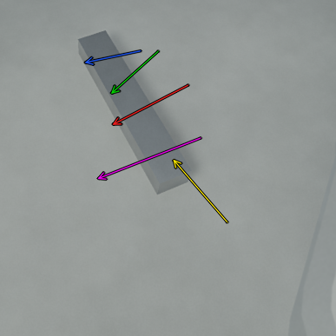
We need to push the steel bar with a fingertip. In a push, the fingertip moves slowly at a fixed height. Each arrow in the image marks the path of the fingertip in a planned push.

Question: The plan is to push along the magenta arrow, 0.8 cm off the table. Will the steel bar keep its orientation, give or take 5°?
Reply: No
